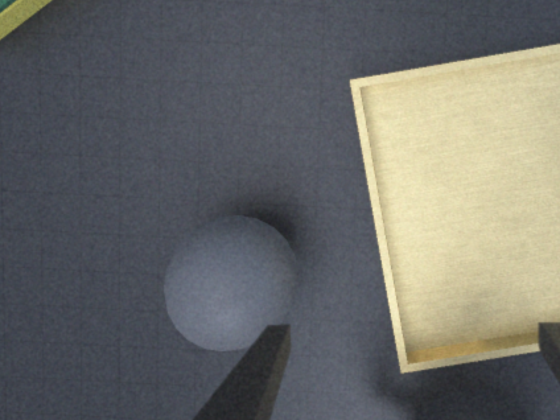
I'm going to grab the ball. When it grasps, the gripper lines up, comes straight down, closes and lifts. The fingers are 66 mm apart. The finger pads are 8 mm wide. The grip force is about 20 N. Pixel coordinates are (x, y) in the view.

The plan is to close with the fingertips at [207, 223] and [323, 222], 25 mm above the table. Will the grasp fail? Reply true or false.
true
